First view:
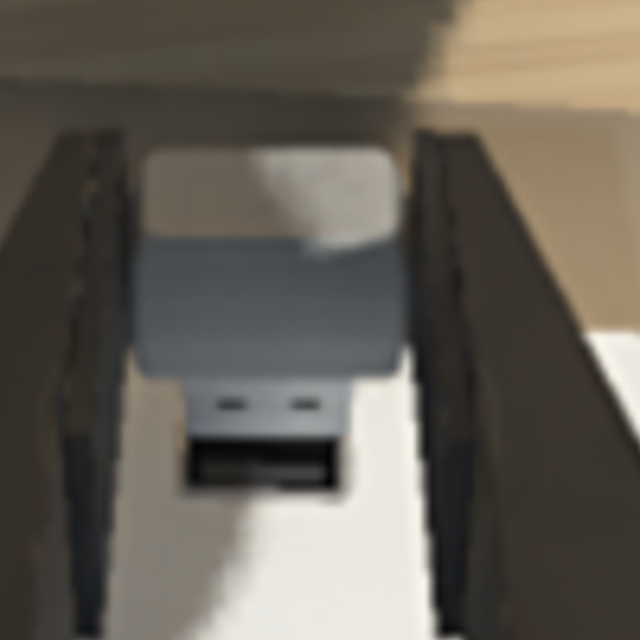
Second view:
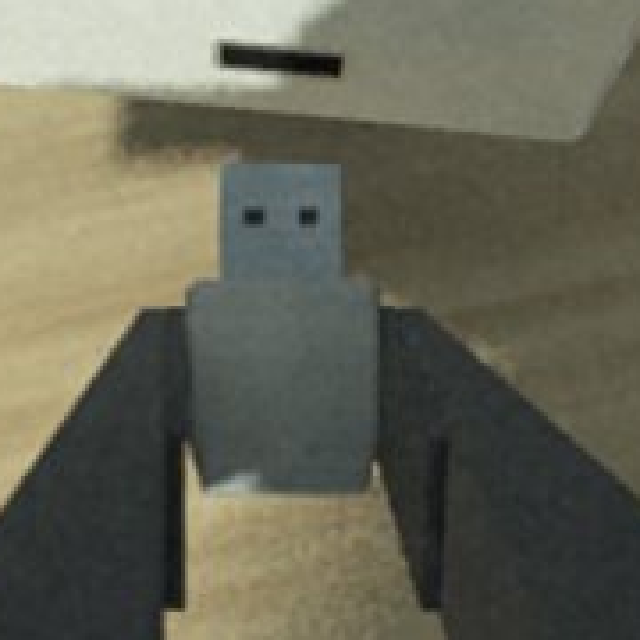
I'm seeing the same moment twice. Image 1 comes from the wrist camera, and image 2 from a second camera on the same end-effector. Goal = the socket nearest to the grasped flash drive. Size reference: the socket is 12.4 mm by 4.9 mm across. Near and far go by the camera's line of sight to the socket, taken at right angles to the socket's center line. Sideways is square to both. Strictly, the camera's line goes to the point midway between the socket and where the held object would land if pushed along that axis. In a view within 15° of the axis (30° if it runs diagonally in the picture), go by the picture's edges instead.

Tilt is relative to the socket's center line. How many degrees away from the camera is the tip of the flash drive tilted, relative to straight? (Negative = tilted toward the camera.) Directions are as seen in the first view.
-5°
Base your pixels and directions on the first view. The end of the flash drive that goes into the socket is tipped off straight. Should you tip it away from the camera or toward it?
away
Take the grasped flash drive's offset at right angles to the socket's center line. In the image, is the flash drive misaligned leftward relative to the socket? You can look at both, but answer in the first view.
Yes
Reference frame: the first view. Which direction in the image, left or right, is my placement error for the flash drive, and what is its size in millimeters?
Left, 1 mm
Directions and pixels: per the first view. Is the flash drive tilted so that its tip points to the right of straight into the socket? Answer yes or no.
yes
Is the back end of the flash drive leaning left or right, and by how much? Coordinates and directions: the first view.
Left, 9°
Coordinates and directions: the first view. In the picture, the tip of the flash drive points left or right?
right
